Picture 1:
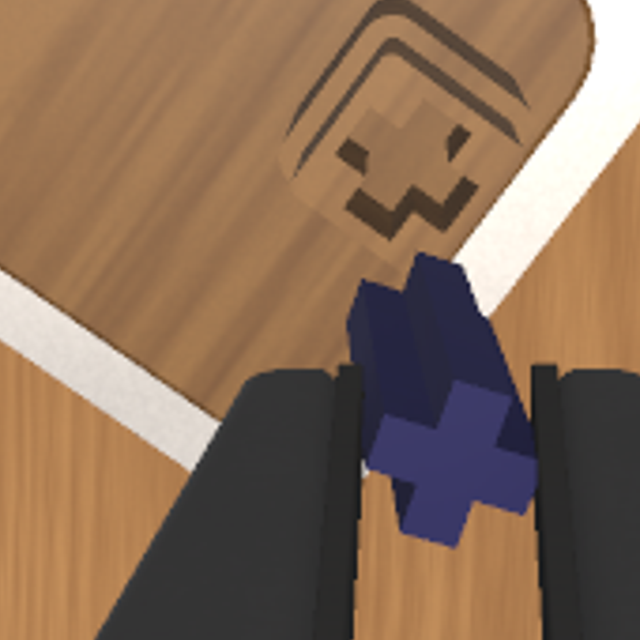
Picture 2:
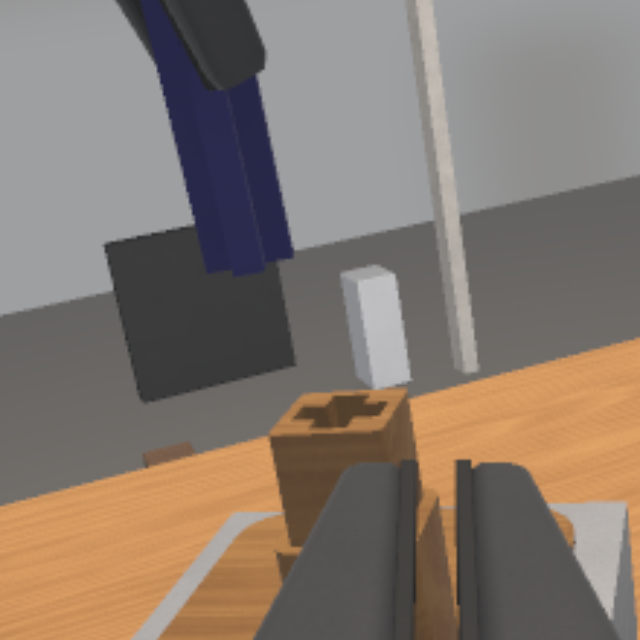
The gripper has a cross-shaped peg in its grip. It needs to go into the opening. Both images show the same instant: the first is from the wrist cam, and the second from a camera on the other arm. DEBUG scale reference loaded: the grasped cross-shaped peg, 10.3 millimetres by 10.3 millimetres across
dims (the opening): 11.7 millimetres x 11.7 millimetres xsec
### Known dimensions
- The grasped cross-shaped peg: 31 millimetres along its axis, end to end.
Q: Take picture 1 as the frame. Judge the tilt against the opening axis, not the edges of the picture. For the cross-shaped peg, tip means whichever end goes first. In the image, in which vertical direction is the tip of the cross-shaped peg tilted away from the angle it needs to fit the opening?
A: Up
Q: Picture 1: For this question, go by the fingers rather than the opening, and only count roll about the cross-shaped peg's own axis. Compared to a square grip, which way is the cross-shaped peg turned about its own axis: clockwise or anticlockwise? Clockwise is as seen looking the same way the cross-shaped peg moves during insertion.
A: clockwise
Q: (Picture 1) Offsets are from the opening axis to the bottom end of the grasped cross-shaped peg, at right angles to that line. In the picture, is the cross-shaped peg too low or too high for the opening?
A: It's too low in the picture.
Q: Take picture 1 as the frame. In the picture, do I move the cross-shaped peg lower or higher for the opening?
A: Move it higher in the picture.
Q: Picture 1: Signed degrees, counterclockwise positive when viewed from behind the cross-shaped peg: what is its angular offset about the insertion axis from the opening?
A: +18
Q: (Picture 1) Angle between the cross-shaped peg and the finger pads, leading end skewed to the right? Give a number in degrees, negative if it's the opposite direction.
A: -5
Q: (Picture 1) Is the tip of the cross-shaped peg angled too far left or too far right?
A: Too far left
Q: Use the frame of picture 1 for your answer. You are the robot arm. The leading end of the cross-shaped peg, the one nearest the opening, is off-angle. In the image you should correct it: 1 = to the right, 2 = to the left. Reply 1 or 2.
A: 1
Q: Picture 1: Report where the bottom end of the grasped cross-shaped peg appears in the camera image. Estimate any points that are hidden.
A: x=417, y=320
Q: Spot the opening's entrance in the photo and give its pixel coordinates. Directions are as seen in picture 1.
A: x=407, y=170
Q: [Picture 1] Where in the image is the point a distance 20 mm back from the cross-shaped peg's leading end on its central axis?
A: x=440, y=407
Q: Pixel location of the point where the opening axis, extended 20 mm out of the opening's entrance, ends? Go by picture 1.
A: x=407, y=213
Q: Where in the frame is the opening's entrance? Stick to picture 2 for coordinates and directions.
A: x=339, y=411
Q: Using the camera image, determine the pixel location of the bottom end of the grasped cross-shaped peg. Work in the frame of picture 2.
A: x=250, y=261
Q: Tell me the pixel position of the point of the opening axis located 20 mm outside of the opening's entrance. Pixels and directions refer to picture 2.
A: x=313, y=257
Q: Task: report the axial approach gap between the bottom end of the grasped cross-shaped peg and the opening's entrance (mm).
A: 21.5
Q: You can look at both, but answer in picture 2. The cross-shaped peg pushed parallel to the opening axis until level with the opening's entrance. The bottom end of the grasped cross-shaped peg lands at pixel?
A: x=282, y=429
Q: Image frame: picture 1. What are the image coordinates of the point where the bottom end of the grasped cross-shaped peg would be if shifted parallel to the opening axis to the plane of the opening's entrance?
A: x=416, y=261
